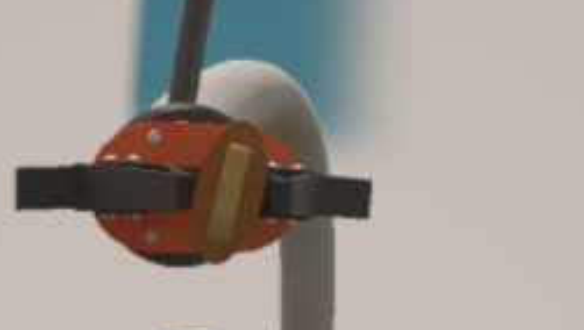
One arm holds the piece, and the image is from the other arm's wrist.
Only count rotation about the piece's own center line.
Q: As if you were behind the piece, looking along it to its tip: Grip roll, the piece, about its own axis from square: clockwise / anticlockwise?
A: anticlockwise

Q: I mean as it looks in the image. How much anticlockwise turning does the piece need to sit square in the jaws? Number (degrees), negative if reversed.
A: 10
